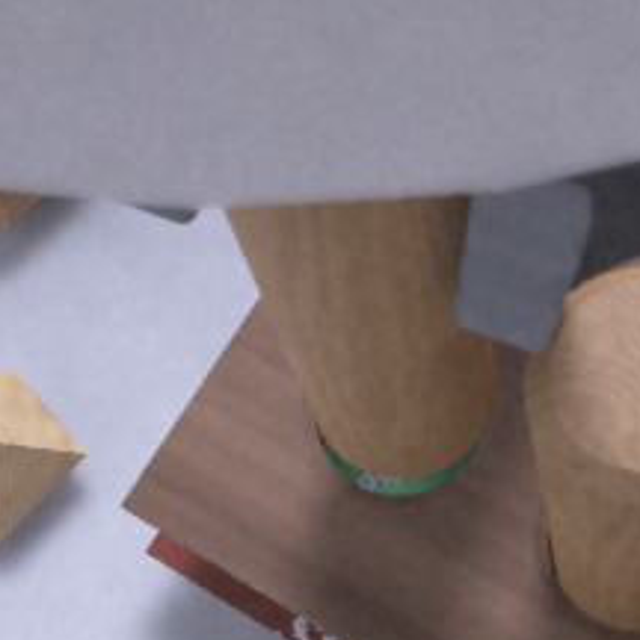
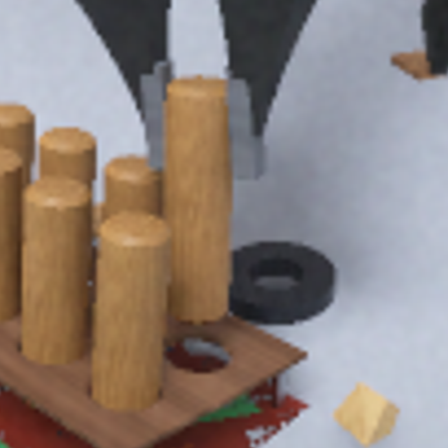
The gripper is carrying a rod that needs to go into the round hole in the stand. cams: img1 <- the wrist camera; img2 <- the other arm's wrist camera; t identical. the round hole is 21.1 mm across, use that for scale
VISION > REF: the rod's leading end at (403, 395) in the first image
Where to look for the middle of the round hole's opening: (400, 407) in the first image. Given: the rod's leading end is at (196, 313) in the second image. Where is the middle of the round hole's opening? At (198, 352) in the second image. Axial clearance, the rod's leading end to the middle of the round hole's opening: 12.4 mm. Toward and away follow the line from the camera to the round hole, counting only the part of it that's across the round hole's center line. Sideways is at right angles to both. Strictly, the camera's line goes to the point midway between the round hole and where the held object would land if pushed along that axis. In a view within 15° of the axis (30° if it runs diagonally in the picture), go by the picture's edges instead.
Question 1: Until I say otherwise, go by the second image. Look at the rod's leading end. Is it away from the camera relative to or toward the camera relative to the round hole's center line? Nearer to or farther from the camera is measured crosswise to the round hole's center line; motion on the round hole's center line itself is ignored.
away
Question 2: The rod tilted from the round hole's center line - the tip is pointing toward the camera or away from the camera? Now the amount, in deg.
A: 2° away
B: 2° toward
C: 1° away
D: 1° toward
B
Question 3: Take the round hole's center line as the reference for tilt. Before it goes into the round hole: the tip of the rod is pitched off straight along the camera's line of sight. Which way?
Toward the lens
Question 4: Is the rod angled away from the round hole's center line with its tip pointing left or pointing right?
right
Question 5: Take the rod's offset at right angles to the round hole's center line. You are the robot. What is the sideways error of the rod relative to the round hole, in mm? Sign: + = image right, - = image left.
-1.8 mm
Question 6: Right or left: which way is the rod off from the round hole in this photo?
It's off to the left.
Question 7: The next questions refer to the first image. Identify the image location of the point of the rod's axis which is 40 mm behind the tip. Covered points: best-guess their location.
(369, 245)
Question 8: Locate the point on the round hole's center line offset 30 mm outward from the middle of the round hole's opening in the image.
(356, 309)
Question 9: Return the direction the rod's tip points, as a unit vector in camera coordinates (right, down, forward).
[0.09, 0.28, 0.96]
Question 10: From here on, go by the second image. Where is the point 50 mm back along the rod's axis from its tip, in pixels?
(199, 161)
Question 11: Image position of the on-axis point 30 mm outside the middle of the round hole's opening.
(206, 267)
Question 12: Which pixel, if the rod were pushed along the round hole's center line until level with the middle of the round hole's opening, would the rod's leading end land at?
(193, 346)
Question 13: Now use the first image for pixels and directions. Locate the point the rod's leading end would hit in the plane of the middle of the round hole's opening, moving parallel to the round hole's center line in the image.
(418, 430)
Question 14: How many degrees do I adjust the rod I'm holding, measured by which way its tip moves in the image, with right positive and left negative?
3°
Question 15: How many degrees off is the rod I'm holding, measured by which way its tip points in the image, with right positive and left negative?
-3°
